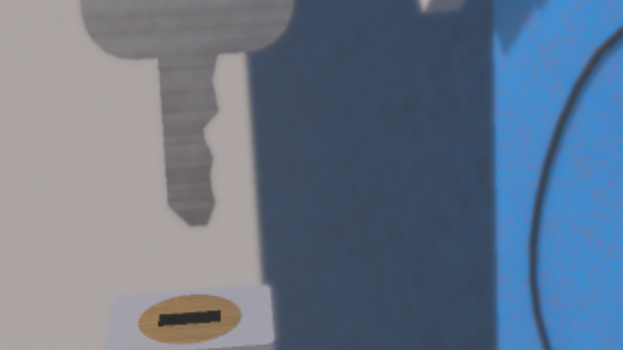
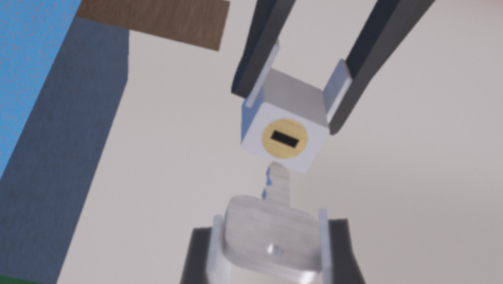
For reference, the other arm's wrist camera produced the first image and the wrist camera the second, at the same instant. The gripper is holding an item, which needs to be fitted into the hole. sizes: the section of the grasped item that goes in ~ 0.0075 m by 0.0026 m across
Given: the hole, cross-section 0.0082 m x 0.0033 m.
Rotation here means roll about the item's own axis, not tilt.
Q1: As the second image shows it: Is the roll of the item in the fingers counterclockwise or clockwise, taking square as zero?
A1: Clockwise
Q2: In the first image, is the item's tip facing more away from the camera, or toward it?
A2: Away
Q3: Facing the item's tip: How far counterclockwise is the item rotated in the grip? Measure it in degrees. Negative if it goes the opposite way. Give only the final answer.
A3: +23.9
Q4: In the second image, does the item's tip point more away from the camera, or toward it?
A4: Away
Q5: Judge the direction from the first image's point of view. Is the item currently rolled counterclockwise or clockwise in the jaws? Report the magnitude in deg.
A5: 23.9° clockwise
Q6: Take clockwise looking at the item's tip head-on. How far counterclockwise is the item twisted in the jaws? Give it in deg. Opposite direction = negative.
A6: +23.9
